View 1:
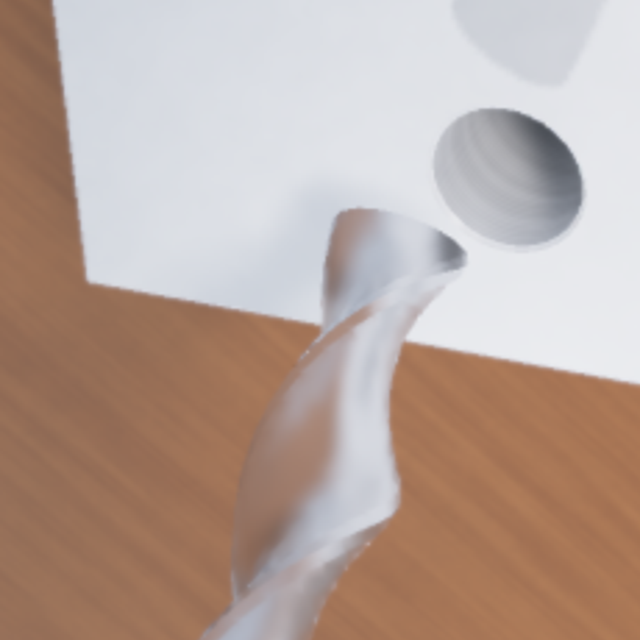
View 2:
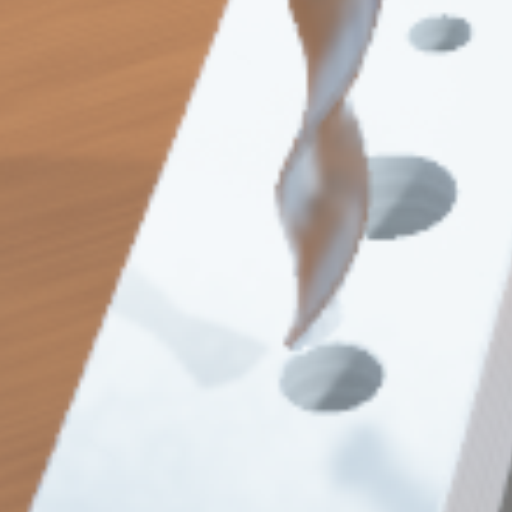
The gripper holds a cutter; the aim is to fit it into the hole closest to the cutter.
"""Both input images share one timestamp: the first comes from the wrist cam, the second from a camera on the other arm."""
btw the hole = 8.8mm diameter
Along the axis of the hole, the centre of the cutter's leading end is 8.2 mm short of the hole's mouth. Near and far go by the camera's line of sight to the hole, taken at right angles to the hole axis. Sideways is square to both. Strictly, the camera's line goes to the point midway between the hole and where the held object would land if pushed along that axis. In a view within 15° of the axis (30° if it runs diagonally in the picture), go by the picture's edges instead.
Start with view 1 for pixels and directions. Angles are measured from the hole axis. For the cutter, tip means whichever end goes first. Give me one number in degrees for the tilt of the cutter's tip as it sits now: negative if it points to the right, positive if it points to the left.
+11°

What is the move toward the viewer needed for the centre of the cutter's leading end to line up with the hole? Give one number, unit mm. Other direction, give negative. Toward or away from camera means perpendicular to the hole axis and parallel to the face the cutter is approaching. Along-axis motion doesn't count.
1.5

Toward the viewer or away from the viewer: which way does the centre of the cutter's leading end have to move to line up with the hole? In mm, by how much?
Toward, 1.5 mm

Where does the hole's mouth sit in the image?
[505, 180]

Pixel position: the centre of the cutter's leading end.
[400, 240]

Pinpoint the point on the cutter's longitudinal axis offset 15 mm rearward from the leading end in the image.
[342, 420]

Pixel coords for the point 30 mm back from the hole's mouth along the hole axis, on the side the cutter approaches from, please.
[293, 485]

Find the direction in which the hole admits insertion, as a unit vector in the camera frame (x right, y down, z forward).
[0.45, -0.44, 0.78]

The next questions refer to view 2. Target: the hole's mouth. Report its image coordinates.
[331, 376]

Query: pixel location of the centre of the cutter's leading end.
[314, 328]

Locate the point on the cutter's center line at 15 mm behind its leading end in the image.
[323, 171]

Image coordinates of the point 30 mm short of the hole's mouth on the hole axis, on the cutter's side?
[303, 95]

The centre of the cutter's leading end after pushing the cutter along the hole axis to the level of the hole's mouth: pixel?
[321, 400]

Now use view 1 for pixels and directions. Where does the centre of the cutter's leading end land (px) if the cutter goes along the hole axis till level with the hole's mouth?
[452, 169]

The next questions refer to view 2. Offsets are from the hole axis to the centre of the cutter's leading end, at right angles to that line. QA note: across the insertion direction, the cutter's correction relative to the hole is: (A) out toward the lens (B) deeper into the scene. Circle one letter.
B

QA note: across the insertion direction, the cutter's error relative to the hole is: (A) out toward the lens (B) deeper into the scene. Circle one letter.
A
